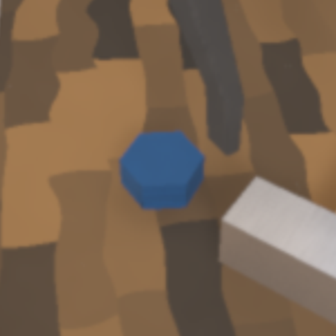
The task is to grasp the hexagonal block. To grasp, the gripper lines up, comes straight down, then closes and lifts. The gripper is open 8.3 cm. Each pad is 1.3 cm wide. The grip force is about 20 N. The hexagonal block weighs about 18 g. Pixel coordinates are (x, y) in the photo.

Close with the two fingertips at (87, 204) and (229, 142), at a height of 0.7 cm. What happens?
It's held firmly, and lifts cleanly.
